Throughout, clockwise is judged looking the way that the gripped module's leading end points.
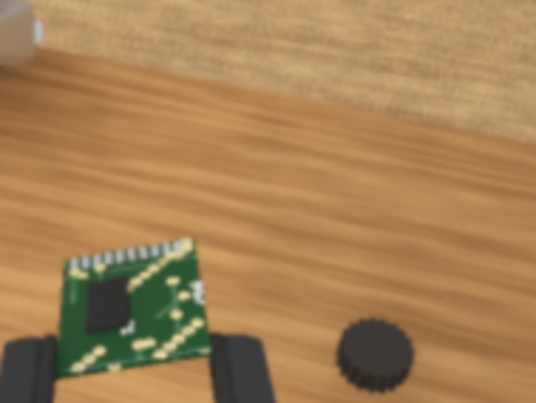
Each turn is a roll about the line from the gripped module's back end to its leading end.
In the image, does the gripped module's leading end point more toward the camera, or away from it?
away
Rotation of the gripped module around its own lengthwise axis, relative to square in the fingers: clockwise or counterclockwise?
counterclockwise
